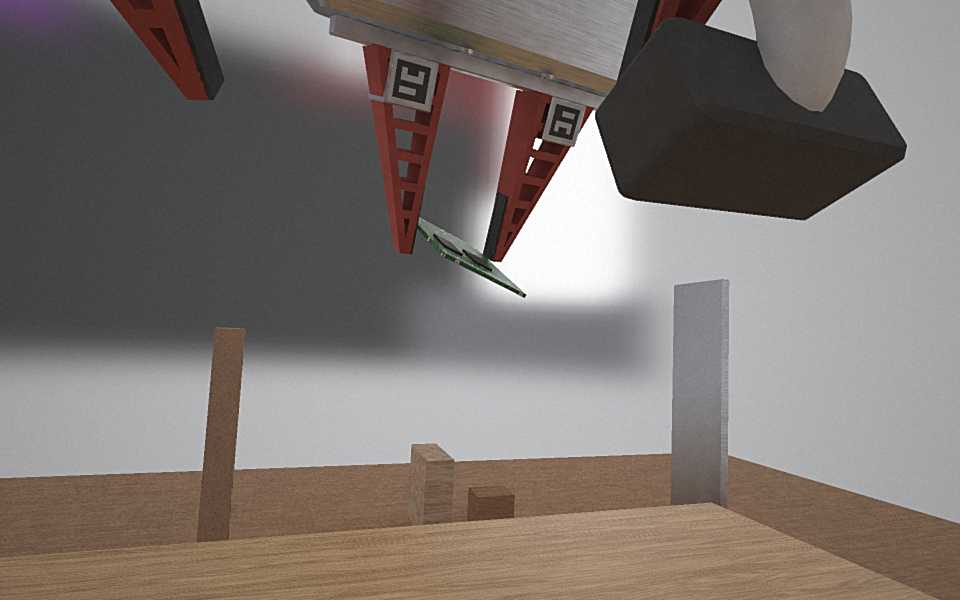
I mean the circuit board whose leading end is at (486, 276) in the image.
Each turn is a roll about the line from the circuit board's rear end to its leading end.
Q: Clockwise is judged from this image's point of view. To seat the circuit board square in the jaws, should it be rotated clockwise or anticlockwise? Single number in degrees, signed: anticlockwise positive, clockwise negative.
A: 19

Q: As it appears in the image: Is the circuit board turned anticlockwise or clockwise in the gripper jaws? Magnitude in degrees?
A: 19° clockwise

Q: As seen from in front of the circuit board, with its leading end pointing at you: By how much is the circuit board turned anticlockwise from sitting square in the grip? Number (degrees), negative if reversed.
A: -19

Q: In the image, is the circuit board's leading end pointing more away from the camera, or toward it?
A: Toward

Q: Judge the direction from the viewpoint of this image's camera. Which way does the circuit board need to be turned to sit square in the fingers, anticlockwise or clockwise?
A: Anticlockwise
